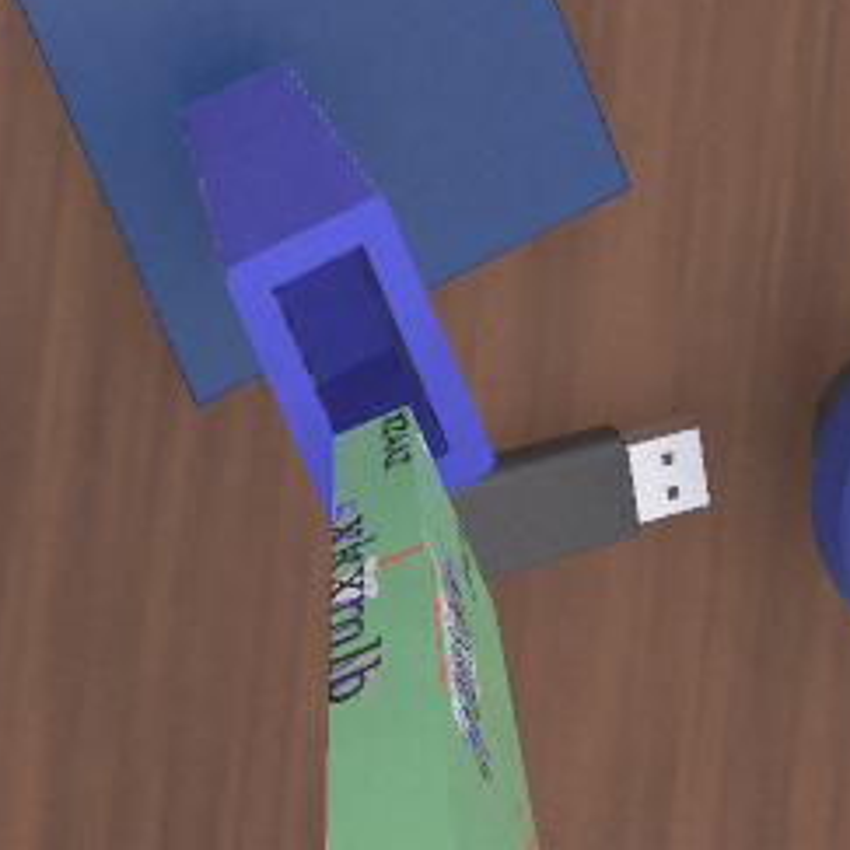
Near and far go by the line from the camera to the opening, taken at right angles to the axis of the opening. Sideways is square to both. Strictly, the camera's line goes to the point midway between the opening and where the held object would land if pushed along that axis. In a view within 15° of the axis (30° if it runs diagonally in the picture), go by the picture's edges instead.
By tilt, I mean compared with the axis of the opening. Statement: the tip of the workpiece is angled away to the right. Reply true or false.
true
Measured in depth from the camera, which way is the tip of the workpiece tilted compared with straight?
Away from the camera
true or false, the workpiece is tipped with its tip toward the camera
false
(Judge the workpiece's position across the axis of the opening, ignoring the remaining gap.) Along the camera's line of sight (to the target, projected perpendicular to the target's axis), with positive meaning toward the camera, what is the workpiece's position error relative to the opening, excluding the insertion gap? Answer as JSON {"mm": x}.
{"mm": -13.0}
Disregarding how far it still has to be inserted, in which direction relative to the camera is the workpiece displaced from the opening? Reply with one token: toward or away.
away
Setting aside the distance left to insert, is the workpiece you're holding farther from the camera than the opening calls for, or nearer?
Farther
